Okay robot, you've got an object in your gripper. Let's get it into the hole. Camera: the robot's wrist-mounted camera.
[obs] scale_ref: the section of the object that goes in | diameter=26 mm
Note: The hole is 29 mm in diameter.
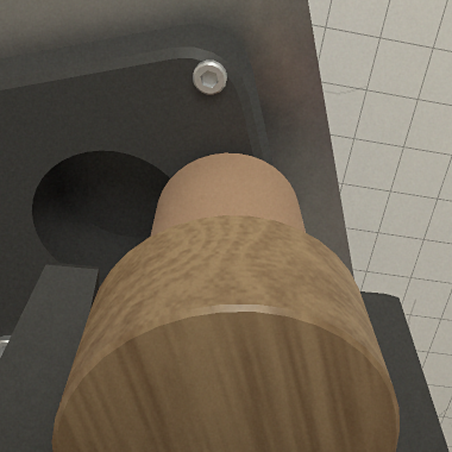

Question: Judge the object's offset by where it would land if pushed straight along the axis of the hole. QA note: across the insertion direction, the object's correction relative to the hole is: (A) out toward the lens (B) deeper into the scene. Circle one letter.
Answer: B

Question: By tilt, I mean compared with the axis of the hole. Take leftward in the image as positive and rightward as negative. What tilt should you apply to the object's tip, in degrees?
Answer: -3°

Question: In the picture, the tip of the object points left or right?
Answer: left

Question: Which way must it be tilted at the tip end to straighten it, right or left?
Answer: right

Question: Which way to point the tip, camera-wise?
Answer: Toward the camera.

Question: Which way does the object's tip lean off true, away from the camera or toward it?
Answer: Away

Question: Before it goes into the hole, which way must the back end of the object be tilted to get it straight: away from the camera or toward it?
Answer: The back end must be tilted 4° away from the camera.

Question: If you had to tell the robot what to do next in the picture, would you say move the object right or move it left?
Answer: I'd say move it left.
